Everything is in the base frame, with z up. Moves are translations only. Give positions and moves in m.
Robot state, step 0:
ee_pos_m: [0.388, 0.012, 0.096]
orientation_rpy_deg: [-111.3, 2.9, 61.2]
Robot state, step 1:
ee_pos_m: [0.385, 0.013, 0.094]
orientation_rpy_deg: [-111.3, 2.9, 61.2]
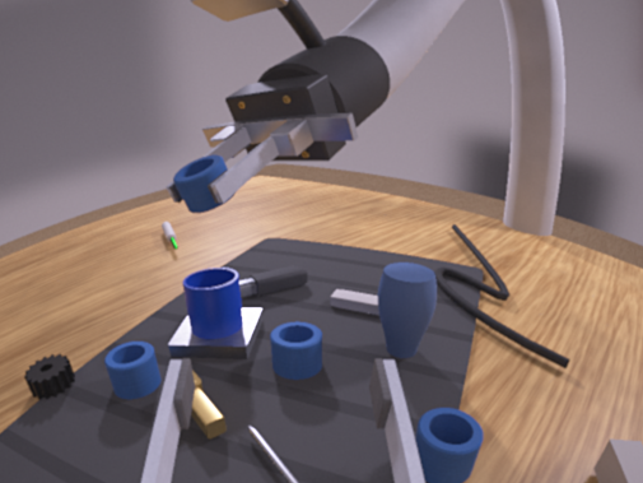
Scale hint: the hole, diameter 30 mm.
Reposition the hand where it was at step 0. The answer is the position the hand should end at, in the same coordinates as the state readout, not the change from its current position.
[0.388, 0.012, 0.096]
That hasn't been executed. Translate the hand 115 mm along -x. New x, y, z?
[0.270, 0.013, 0.094]
